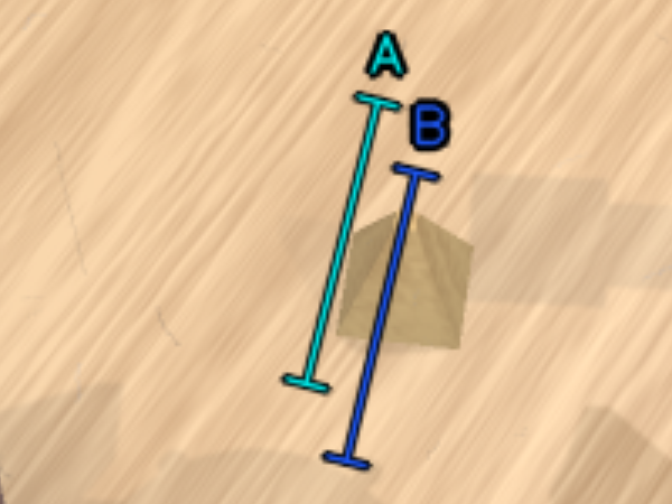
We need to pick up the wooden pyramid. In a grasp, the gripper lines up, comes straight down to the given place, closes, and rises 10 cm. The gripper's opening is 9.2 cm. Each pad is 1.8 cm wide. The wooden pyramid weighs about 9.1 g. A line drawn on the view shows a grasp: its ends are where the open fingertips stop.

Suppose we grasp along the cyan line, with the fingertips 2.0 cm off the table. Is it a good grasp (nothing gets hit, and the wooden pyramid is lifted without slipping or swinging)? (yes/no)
no
